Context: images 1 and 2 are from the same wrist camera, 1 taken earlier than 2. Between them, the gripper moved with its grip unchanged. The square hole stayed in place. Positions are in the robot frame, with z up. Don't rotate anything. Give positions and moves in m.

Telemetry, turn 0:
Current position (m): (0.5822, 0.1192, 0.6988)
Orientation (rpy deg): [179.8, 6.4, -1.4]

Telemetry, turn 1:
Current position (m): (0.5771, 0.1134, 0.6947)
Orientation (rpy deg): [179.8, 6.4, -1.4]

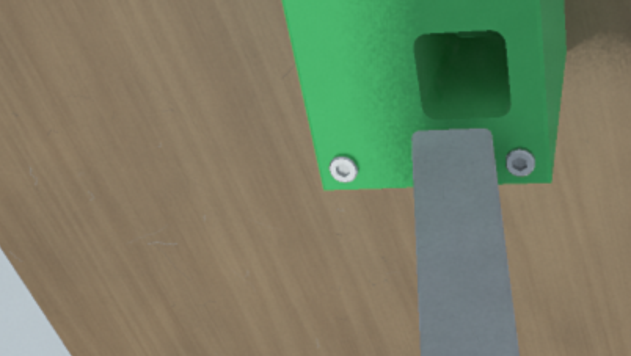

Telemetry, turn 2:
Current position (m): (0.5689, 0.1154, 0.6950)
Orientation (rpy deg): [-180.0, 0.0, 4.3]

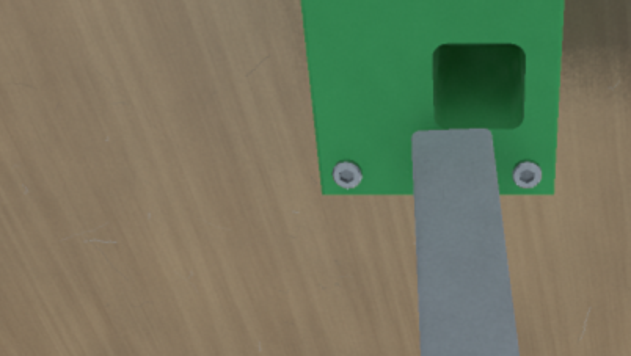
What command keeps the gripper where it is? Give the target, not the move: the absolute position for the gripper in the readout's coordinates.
(0.5689, 0.1154, 0.6950)
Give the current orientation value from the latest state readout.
[-180.0, 0.0, 4.3]
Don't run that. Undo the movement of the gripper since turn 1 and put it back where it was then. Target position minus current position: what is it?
(0.0082, -0.0020, -0.0003)
